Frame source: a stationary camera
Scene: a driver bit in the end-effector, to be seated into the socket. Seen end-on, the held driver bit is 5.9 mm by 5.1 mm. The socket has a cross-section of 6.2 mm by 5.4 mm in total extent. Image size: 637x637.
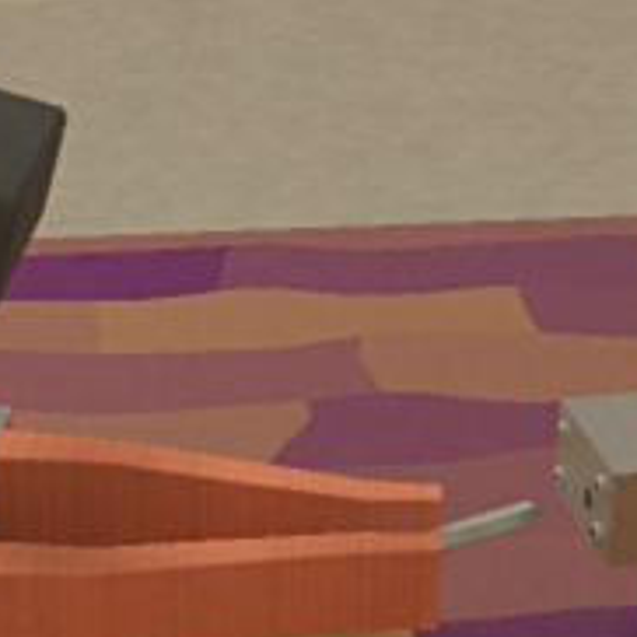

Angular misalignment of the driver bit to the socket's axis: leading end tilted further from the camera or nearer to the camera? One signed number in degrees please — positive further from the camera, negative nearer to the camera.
18
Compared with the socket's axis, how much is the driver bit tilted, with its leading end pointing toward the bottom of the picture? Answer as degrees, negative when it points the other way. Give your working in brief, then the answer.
Leading end at [531, 513]
20 mm back along its center line: [455, 536]
If it were straight, that would be at [442, 522]
The difference has a component of 15.5 px toward the bottom of the picture
At about 4.54 px/mm, that's 15.5 / 4.54 = 3.4 mm
Its tail end leans asin(3.4 / 20) = 10° that way, so its leading end points toward the top of the picture
=> -10
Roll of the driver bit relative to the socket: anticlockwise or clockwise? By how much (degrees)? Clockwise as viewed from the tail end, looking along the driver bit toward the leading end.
Hard to tell from this view: probably between 19° clockwise and 43° anticlockwise. I'd look again from closer, or from another side.
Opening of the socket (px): [588, 499]
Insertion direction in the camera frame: [1.00, -0.10, 0.01]
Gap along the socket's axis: 5.0 mm
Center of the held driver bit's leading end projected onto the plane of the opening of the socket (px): [554, 511]
